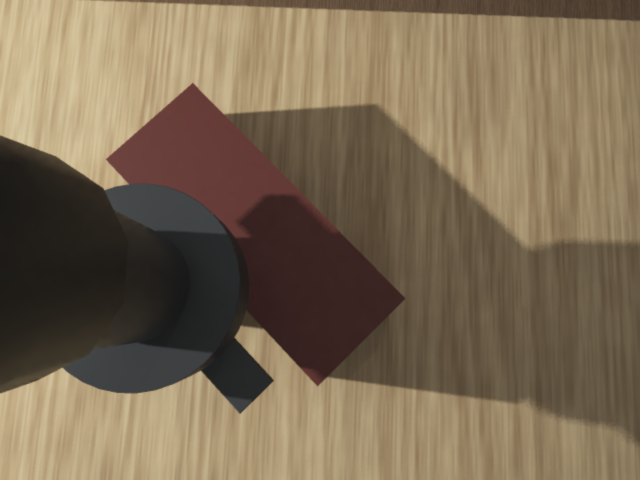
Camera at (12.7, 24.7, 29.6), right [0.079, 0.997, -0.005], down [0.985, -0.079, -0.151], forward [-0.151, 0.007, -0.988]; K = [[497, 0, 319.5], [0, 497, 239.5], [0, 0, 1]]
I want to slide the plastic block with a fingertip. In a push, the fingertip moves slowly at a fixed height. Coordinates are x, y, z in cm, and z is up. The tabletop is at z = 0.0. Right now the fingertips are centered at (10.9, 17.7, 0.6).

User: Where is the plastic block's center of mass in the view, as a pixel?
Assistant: (257, 234)

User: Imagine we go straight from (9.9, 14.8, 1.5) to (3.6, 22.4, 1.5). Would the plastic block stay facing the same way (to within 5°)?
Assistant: No
